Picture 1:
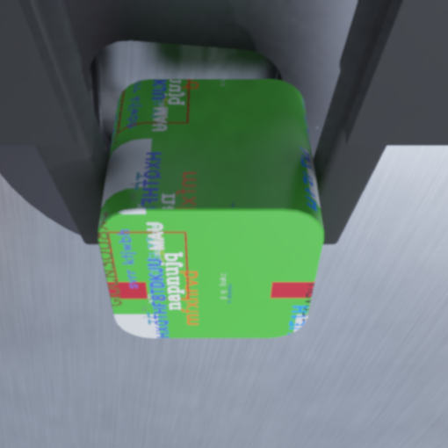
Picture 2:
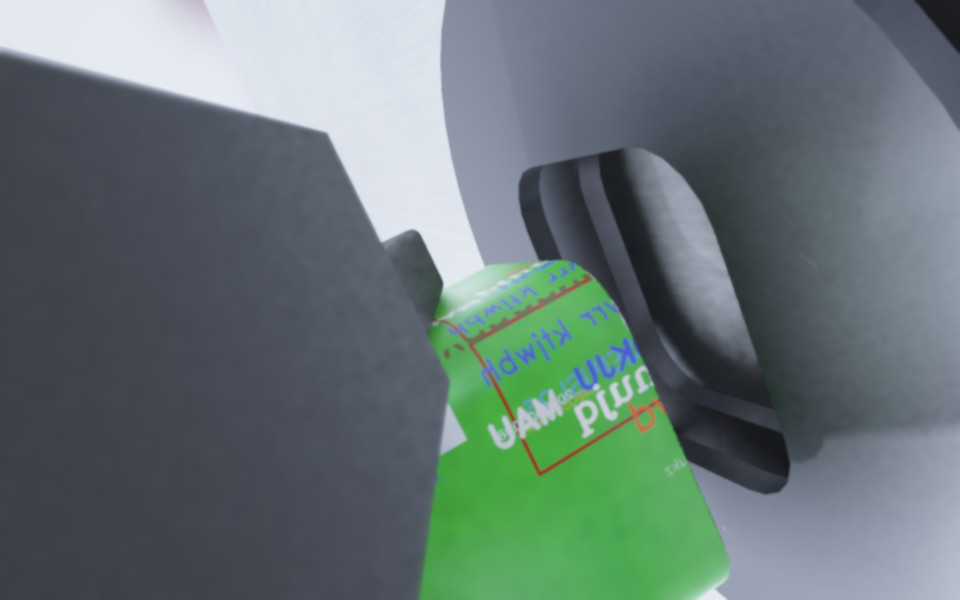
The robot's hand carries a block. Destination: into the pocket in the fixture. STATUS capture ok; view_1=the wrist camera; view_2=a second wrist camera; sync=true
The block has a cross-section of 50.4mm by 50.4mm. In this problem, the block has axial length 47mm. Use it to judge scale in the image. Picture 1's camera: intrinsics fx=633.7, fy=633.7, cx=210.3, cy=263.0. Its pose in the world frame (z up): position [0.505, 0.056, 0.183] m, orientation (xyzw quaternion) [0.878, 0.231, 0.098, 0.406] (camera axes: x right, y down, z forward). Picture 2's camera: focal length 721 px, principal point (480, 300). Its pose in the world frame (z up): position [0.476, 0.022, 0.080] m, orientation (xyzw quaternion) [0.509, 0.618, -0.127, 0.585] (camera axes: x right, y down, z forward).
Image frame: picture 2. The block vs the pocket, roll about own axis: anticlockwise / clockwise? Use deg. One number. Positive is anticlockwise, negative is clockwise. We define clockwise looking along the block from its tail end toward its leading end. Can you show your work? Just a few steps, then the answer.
Across its leading end, its midline runs from (522, 261) to (650, 538)
Matched to the pocket, that would run from (527, 262) to (644, 533)
So it's rolled about 4° anticlockwise
Answer: +4

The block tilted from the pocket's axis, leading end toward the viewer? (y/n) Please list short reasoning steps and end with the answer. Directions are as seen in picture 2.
Leading end at (588, 404)
20 mm back along its center line: (481, 469)
If it were straight, that would be at (481, 468)
The difference has a component of 0.7 px away from the viewer
At about 1.2 px/mm, that's 0.7 / 1.2 = 0.6 mm
Its tail end leans asin(0.6 / 20) = 2° that way, so its leading end points toward the viewer
Answer: Yes

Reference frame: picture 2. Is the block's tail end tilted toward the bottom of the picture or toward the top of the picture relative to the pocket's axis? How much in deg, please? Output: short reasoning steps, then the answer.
Leading end at (588, 404)
20 mm back along its center line: (481, 469)
If it were straight, that would be at (481, 468)
The difference has a component of 1.0 px toward the bottom of the picture
At about 6.75 px/mm, that's 1.0 / 6.75 = 0.1 mm
Its tail end leans asin(0.1 / 20) = 0° that way
Answer: 0°
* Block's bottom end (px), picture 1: (210, 153)
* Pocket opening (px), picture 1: (184, 128)
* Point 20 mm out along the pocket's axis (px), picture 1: (180, 172)
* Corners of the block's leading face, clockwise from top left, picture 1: (112, 78), (308, 78), (289, 213), (131, 213)
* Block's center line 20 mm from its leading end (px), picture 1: (210, 202)
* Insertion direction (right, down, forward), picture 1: [0.02, -0.76, 0.65]
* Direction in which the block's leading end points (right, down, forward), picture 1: [0.00, -0.78, 0.63]
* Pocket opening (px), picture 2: (632, 317)
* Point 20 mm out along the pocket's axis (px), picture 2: (531, 374)
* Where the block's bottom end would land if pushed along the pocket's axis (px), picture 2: (657, 363)
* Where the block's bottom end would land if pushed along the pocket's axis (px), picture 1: (211, 123)
